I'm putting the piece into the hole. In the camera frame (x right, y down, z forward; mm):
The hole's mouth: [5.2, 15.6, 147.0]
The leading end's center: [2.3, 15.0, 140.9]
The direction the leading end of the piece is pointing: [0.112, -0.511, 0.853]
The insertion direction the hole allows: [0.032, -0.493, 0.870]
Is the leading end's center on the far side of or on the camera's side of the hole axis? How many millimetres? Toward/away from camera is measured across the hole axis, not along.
4 mm to the camera's side
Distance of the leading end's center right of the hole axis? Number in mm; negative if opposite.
-3
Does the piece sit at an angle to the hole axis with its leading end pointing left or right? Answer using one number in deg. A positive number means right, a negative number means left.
5
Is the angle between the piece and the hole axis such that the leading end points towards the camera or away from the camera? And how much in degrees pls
1° towards
